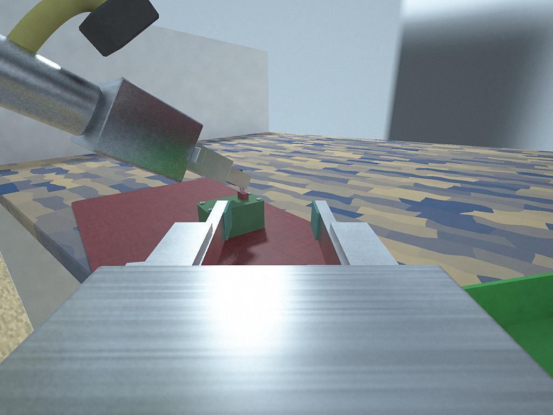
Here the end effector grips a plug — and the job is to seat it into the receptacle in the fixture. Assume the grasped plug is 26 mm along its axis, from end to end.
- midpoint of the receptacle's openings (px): (242, 192)
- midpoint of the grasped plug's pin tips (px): (242, 190)
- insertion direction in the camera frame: [0.01, 0.93, 0.36]
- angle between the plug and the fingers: 53°
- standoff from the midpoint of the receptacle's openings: 1.9 mm
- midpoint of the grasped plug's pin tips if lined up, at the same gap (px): (242, 190)
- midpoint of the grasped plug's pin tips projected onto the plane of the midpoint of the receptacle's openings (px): (242, 192)
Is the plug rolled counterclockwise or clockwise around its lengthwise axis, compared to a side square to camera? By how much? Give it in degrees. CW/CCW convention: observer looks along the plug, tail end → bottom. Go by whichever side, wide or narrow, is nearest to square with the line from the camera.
Hard to tell from this view: somewhere between 13° counterclockwise and 80° counterclockwise. A closer look or another angle would help.
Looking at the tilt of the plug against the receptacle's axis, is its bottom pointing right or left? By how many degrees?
Unclear from this view: probably between 1° right and 37° right. A closer look or another angle would help.
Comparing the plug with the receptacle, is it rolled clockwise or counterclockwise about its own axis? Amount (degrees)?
Unclear from this view: somewhere between 24° clockwise and 44° counterclockwise. I'd look again from closer, or from another side.
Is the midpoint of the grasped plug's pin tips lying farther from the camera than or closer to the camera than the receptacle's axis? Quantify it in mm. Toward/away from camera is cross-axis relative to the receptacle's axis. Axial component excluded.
Can't tell exactly from this view: somewhere between 11.0 mm closer and 6.0 mm farther. A closer look or another angle would help.
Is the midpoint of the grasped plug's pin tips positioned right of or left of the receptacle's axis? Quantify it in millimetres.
0.4 mm left
